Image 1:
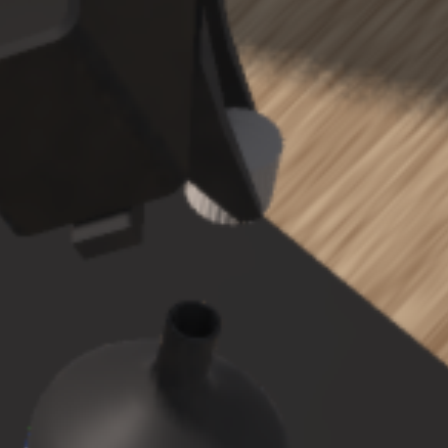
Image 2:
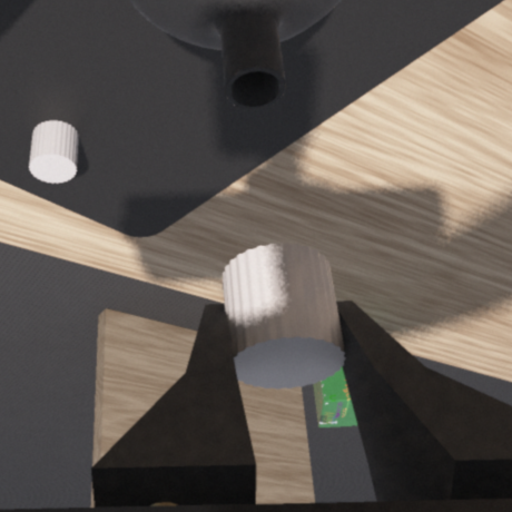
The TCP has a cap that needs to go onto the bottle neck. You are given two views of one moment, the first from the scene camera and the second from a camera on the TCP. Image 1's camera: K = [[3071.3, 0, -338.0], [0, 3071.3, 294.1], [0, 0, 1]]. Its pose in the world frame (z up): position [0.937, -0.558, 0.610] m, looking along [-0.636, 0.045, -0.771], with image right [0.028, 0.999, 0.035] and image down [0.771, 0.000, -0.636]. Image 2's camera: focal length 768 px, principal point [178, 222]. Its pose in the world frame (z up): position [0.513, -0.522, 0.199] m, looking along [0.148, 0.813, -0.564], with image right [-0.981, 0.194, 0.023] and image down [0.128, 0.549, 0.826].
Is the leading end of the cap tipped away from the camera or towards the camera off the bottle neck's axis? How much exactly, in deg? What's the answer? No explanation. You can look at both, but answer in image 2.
2 deg away

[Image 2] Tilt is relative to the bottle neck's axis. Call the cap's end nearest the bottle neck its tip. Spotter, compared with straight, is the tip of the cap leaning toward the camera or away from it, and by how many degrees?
Away from the camera, 2°
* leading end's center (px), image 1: [228, 193]
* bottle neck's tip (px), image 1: [194, 320]
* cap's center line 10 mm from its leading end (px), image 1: [235, 160]
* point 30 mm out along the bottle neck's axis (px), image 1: [218, 231]
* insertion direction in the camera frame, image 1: [-0.04, 0.64, 0.77]
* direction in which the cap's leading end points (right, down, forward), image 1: [0.00, 0.65, 0.76]
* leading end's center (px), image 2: [275, 273]
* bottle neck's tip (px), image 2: [255, 89]
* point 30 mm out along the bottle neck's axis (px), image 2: [269, 214]
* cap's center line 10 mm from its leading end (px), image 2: [282, 327]
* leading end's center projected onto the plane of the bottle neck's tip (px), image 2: [255, 89]
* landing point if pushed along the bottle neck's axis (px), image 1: [194, 320]
